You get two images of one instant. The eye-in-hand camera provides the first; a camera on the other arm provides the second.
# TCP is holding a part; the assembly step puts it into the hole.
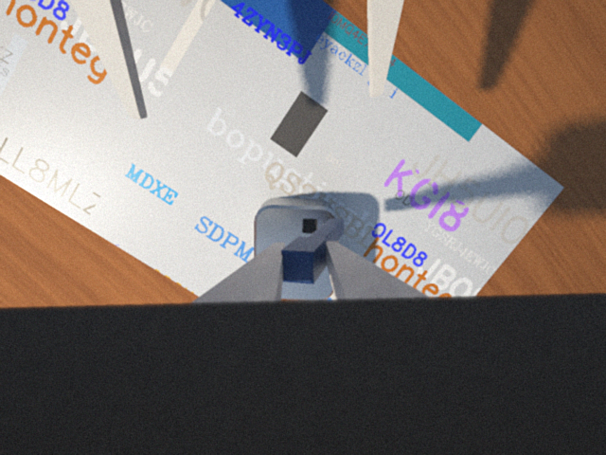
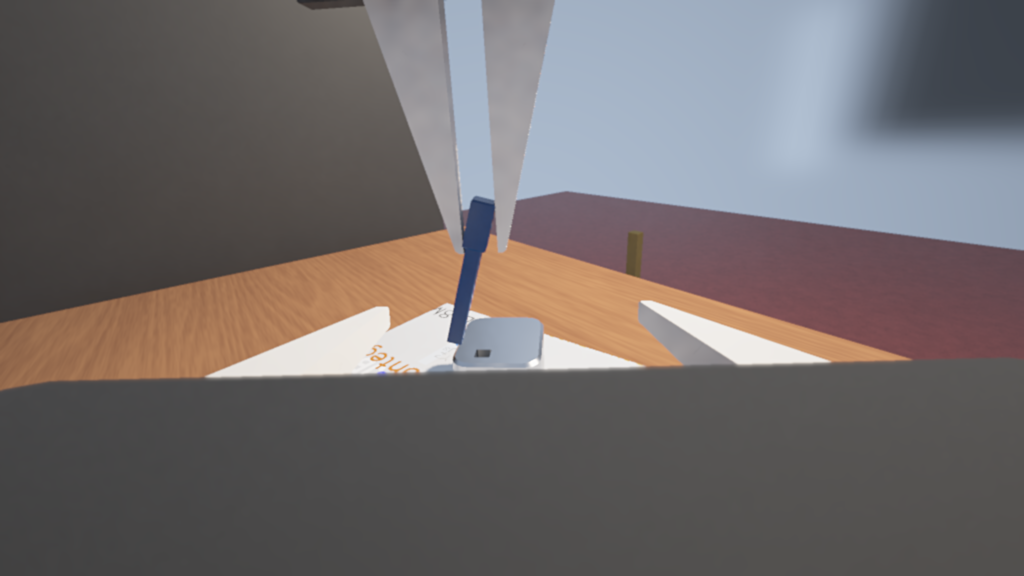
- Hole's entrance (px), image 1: [309, 226]
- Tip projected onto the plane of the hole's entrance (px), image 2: [456, 355]
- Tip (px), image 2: [455, 340]

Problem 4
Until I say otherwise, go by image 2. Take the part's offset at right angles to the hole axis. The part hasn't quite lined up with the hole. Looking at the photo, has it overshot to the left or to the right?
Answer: It has overshot to the left.

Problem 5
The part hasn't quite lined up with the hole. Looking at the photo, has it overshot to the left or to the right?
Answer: It has overshot to the left.

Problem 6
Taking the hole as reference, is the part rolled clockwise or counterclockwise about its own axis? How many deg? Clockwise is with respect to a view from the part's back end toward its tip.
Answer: 3 deg counterclockwise
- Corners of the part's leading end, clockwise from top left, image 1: [330, 219], [343, 219], [343, 232], [330, 232]

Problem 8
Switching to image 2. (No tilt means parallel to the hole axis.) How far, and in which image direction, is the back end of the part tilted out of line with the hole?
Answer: 16° to the right

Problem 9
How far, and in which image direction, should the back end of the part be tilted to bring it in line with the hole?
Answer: 16° to the left
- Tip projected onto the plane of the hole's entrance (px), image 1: [334, 222]
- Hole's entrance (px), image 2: [482, 353]
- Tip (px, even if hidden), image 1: [336, 226]
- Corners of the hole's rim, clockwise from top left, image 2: [476, 349], [491, 349], [489, 357], [473, 357]
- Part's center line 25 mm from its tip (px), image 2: [463, 300]

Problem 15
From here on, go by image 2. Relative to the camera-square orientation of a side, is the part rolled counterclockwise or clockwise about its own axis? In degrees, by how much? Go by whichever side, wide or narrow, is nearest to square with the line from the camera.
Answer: Hard to tell from this view: probably between 20 deg clockwise and 11 deg counterclockwise. A closer look or another angle would help.
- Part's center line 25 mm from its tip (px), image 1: [327, 235]
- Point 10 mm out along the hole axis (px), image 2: [481, 337]
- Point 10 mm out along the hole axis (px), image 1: [310, 229]
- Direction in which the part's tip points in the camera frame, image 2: [-0.23, 0.89, 0.38]

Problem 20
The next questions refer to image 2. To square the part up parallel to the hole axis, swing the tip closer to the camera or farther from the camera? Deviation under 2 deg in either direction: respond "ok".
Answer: Closer

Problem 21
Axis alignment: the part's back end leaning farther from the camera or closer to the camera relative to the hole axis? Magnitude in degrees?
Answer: 4 deg closer
